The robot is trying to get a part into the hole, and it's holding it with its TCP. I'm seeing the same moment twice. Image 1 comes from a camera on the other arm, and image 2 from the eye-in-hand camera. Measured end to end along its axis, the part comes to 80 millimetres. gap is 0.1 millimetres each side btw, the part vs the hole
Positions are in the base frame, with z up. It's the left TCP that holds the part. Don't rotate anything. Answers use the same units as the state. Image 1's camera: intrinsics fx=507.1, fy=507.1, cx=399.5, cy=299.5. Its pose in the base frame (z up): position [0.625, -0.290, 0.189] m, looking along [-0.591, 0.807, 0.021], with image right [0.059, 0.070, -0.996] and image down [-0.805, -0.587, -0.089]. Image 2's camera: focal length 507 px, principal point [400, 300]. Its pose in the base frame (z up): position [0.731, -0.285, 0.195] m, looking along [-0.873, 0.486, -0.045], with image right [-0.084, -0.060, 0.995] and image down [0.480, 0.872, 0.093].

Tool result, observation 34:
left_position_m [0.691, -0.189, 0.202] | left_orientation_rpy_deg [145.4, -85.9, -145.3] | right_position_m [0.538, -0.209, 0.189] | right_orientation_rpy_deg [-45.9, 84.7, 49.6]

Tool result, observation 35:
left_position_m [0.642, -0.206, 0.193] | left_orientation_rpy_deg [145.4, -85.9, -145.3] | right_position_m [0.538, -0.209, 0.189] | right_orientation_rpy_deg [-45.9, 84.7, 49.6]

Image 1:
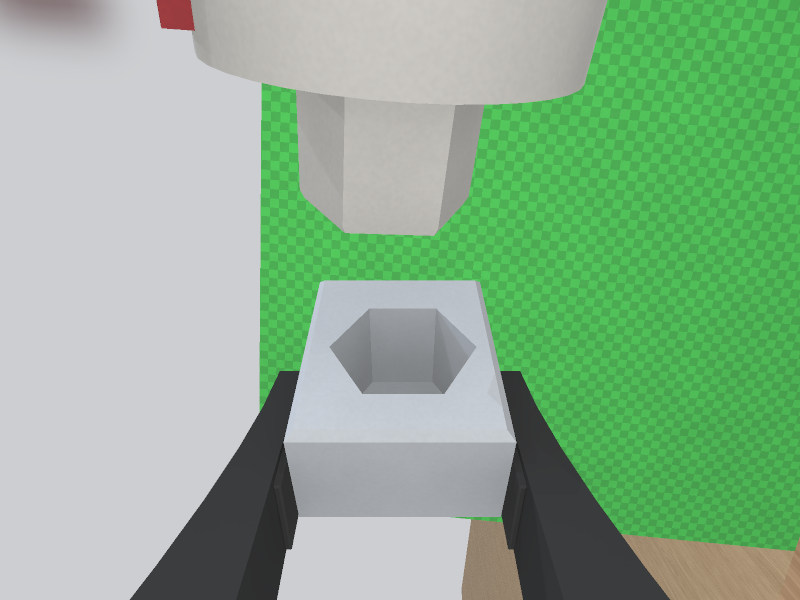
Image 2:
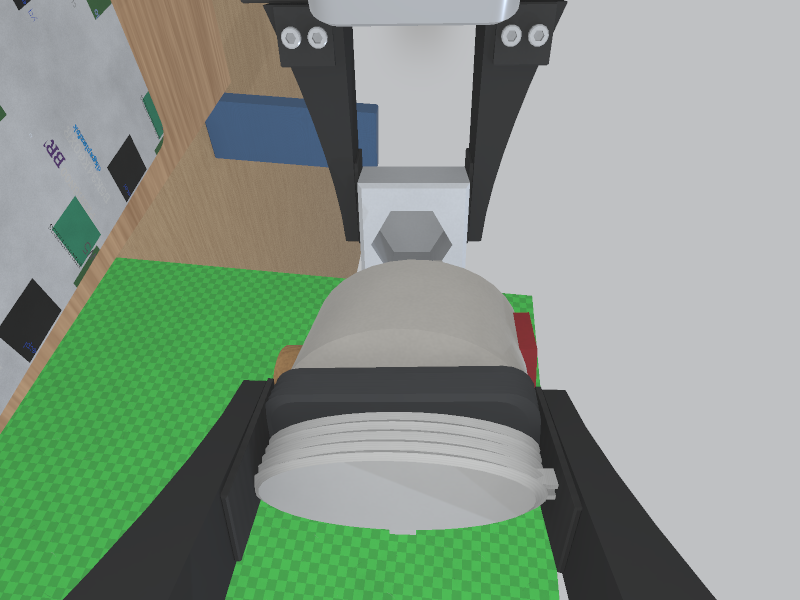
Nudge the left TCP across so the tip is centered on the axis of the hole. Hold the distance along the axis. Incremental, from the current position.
[0.000, -0.005, -0.004]

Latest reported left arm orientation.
[145.4, -85.9, -145.3]
